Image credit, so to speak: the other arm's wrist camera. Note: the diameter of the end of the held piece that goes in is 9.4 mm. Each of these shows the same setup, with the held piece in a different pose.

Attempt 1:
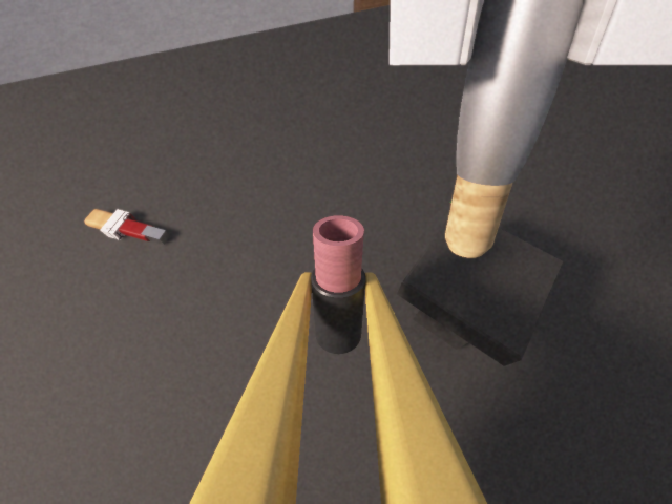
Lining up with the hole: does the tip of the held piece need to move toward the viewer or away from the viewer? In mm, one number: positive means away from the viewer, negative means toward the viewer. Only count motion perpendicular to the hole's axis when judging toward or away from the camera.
9.5
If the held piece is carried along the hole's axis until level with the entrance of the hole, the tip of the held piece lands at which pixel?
(457, 271)

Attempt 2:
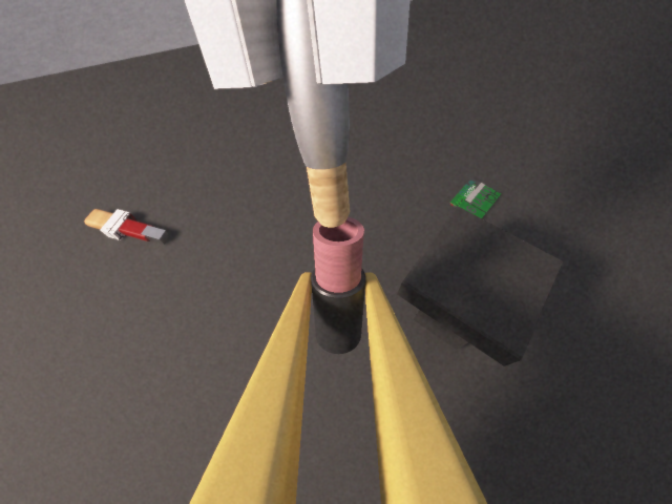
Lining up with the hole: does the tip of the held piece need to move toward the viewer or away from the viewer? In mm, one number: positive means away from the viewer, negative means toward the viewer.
-1.3
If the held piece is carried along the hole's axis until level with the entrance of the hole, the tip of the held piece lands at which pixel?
(333, 227)

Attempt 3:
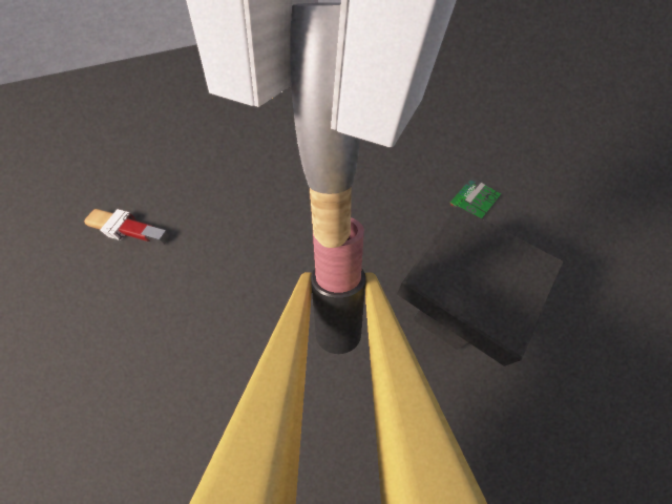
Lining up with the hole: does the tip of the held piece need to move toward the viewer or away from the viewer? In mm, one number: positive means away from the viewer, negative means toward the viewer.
4.3
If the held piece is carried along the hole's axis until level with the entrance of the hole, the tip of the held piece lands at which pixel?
(332, 239)

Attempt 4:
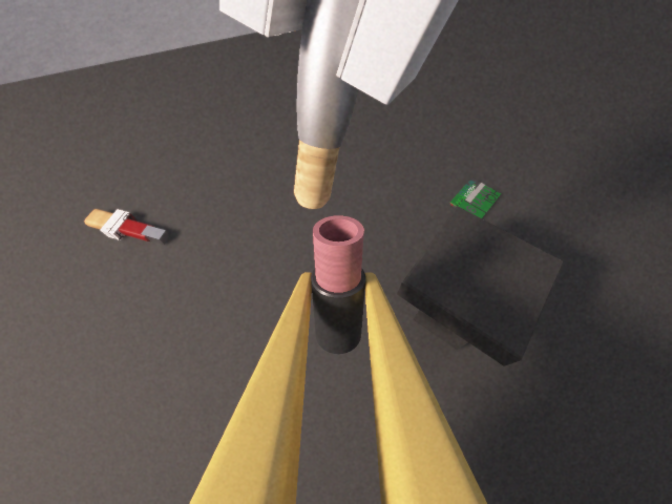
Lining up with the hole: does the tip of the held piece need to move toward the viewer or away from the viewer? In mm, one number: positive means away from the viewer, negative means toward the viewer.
-3.6
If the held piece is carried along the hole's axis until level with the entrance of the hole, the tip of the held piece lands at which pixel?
(312, 223)

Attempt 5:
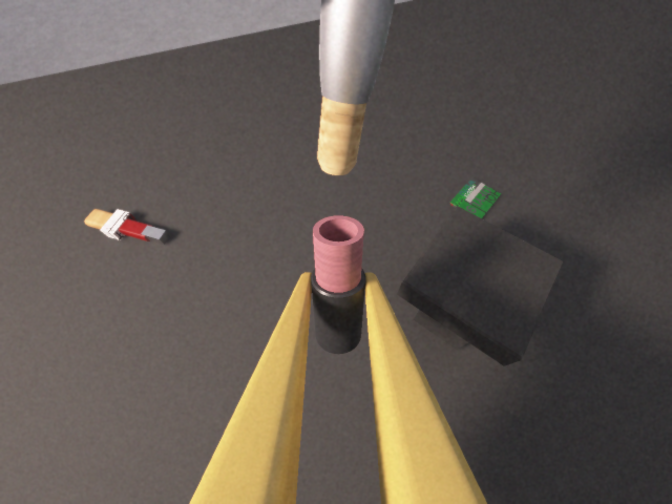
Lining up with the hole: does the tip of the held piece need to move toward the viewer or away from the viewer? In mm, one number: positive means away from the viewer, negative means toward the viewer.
-3.5
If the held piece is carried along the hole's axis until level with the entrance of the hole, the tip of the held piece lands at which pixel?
(336, 222)

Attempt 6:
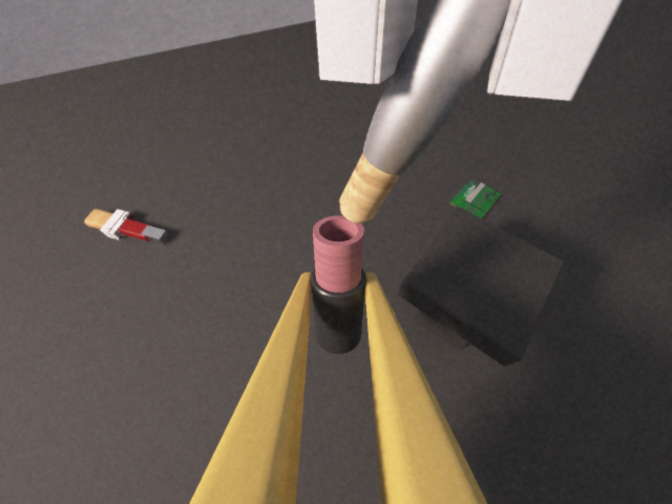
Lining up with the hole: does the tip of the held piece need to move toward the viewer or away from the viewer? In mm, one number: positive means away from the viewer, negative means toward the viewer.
1.8
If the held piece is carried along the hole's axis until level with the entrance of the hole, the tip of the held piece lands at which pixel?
(353, 234)

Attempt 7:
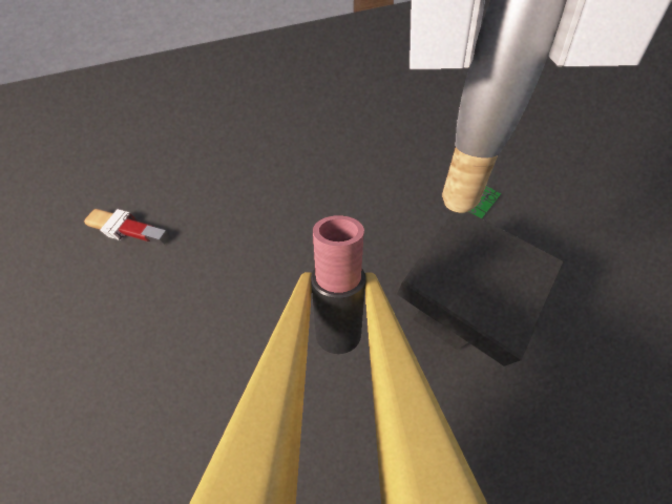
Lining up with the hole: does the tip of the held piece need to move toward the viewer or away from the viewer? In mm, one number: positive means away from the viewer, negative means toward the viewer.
-11.3
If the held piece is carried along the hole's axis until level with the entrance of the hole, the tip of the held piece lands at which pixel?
(453, 221)

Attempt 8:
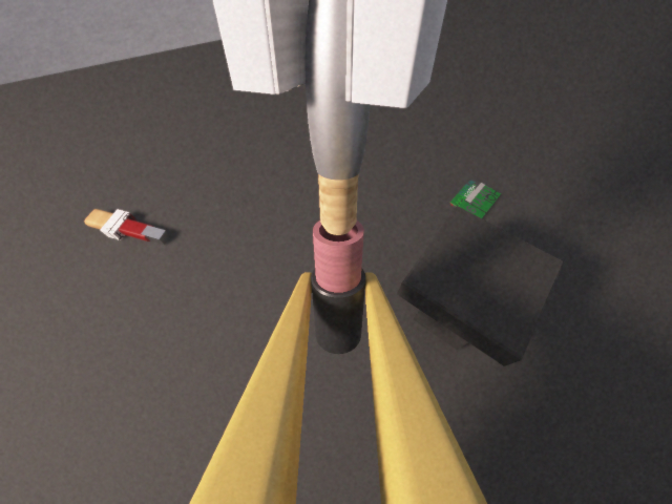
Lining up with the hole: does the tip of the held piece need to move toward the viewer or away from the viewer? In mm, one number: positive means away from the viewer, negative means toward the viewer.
0.0
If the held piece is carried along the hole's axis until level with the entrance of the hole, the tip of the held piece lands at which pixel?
(338, 229)
